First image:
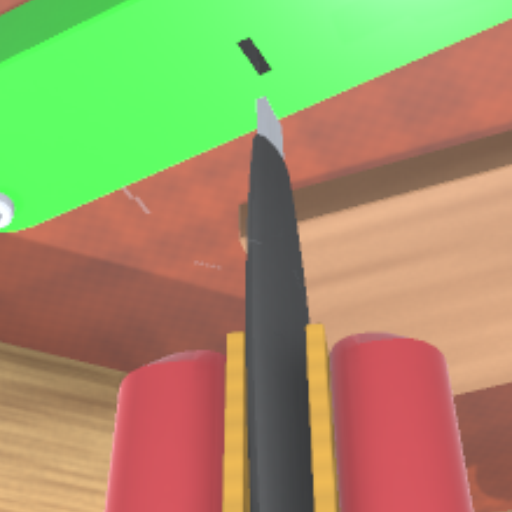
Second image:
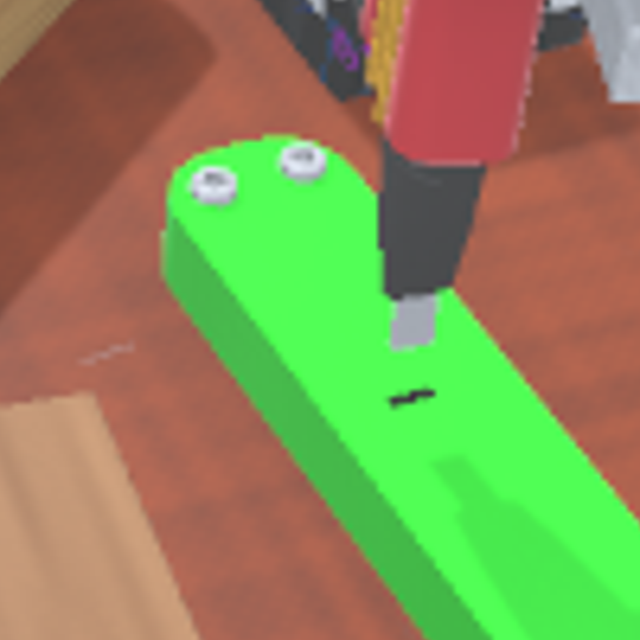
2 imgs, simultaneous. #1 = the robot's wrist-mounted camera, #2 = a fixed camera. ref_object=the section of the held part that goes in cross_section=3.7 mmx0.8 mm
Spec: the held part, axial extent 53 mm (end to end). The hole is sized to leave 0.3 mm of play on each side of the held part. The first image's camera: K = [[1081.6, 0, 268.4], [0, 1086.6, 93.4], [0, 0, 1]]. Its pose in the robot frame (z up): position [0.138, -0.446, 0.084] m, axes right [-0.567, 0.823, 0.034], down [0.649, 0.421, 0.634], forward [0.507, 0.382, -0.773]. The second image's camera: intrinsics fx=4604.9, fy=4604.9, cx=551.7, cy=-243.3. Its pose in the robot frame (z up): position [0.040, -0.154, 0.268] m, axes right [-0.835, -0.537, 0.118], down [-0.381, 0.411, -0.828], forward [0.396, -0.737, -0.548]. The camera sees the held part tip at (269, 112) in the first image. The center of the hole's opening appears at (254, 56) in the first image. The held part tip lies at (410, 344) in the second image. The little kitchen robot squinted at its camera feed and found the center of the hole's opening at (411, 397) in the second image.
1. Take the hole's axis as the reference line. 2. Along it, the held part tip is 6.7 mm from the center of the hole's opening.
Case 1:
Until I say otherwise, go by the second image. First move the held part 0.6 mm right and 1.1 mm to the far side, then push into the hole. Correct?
No. Twist the held part 7° counterclockwise, as seen from its tail end. Then make that move, and slide it straight in.

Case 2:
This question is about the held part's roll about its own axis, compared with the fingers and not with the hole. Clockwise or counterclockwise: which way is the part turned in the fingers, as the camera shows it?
counterclockwise

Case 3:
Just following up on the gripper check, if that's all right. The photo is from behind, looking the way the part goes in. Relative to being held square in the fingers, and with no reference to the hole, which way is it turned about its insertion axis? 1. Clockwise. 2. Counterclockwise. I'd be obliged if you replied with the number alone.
2

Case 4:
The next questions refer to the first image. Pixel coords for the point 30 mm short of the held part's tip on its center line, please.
(285, 429)

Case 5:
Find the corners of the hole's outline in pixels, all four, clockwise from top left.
(236, 42), (249, 36), (272, 70), (259, 76)

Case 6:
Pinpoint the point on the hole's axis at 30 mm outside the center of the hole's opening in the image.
(265, 334)

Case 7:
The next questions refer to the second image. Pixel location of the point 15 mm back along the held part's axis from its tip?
(429, 205)

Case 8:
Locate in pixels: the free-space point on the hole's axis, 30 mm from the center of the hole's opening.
(448, 118)

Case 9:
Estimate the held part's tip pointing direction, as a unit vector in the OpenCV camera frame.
[-0.12, 0.83, 0.55]

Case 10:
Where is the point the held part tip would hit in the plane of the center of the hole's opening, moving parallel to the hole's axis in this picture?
(402, 404)

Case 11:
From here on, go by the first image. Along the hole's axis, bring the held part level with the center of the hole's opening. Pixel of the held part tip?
(266, 62)
